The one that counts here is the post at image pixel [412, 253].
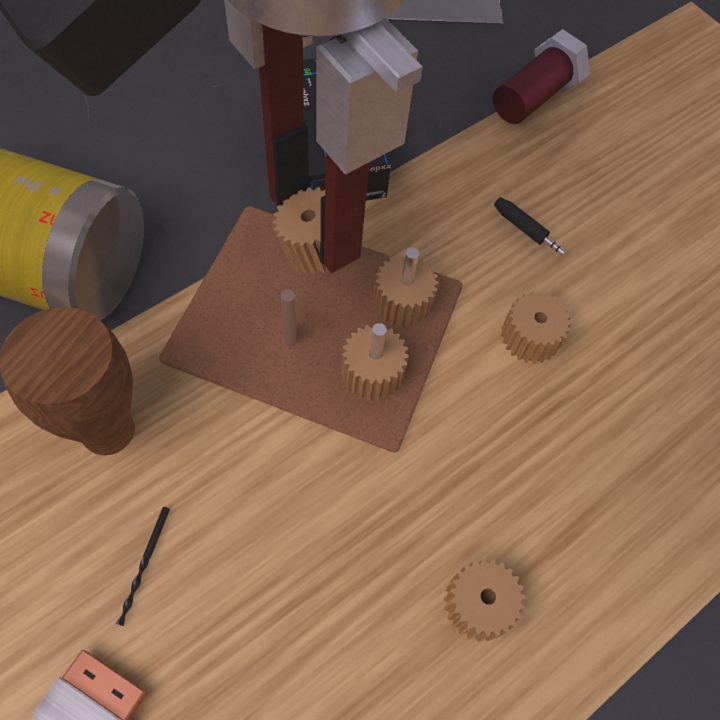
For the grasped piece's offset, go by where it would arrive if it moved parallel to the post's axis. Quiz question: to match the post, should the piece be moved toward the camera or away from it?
Away from it
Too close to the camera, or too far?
Too close.
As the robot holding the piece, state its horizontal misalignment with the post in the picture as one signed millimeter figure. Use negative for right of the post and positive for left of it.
+42 mm
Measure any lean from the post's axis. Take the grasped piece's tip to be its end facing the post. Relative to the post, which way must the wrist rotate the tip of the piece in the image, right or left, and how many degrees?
Left, 15 degrees
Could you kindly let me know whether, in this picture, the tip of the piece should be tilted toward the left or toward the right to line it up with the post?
The tip should be tilted toward the left.
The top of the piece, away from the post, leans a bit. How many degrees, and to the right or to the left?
15° to the left
